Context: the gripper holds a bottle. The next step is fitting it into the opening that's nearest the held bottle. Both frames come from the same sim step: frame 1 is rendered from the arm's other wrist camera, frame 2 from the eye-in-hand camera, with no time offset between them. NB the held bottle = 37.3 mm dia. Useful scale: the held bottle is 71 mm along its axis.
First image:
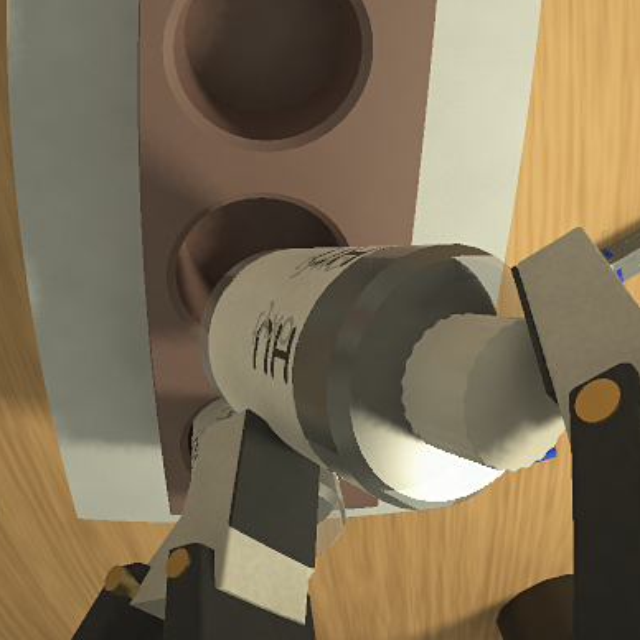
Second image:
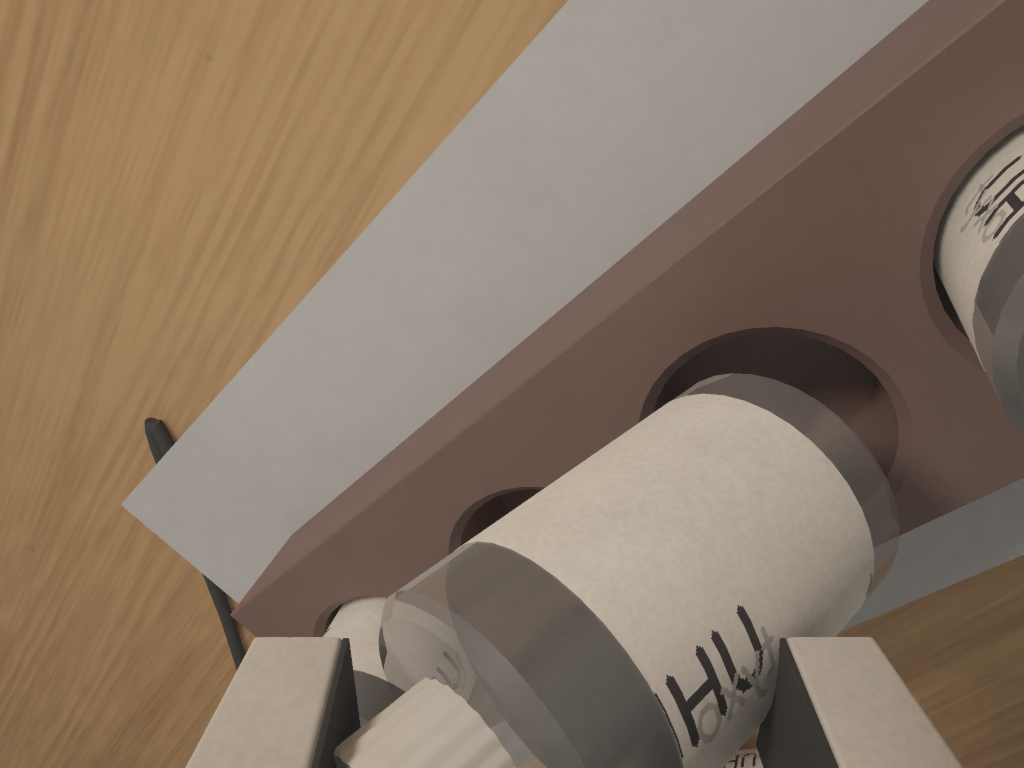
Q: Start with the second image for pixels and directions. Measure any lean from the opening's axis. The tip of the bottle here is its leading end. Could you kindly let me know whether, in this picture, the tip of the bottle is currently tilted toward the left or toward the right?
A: The tip is tilted toward the right.

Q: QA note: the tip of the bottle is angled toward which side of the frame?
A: Right

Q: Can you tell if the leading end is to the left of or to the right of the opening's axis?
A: Right

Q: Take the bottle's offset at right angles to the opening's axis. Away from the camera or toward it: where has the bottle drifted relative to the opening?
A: Toward it

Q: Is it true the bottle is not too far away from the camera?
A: Yes
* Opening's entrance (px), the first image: (261, 281)
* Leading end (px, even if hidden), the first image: (281, 336)
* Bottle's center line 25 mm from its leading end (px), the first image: (338, 352)
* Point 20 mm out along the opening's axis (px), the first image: (266, 327)
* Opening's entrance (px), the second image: (769, 445)
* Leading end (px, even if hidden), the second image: (776, 484)
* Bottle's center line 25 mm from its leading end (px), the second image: (670, 578)
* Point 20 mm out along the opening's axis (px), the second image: (769, 520)
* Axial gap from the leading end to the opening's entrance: 18 mm
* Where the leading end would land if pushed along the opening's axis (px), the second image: (775, 420)
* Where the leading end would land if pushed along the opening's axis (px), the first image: (275, 295)

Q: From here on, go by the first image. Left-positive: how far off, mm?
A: -3 mm

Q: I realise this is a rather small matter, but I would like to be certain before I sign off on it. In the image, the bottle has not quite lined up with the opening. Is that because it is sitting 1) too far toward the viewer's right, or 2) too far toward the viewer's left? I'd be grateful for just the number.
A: 1
